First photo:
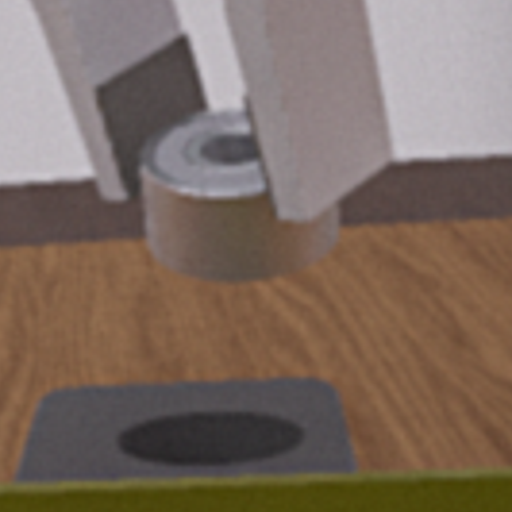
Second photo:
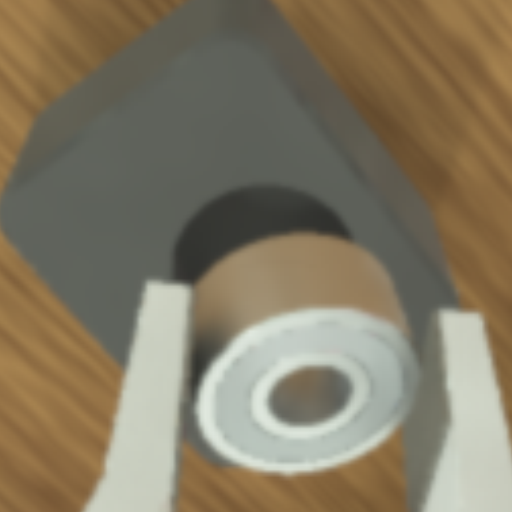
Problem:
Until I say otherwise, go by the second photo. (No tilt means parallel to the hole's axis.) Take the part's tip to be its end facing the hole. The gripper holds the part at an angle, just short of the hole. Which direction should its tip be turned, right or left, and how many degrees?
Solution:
Right, 8 degrees

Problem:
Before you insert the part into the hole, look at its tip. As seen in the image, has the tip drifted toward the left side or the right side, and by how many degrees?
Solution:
The left side, 8 degrees

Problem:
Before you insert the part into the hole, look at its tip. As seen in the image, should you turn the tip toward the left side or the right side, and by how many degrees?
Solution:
The right side, 8 degrees

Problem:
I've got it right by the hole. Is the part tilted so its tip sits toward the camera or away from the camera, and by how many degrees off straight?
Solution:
Tip toward the camera, 16°

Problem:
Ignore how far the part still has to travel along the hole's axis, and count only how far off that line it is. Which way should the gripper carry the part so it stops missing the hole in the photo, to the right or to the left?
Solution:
It should carry it to the left.

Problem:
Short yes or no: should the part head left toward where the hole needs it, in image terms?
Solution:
Yes

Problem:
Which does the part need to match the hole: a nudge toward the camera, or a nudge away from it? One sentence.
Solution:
It needs a nudge away from the camera.
